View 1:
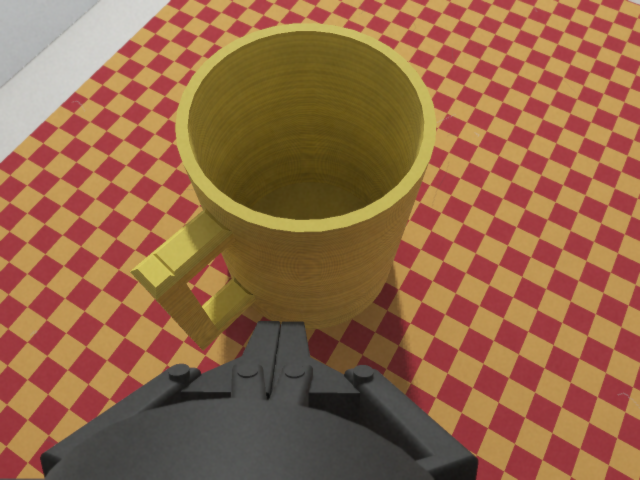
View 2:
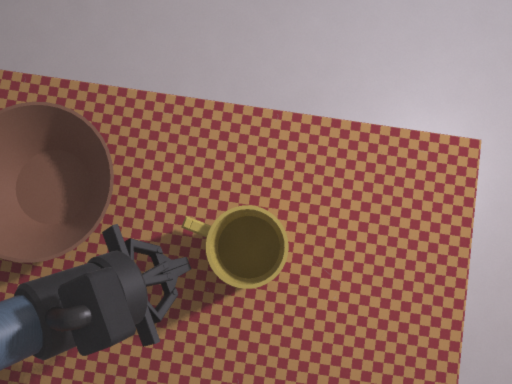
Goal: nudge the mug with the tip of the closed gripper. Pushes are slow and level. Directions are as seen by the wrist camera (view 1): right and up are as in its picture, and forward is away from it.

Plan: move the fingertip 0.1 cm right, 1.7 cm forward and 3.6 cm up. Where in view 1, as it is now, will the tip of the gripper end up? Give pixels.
(290, 210)

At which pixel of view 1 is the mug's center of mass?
(297, 216)

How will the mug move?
It slides along with almost no turn.

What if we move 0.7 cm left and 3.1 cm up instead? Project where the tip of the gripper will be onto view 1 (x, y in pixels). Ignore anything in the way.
(257, 224)

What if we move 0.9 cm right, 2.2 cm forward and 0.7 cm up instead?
(315, 300)

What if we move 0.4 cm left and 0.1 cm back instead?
(265, 337)

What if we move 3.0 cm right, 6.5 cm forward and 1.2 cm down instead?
(367, 335)
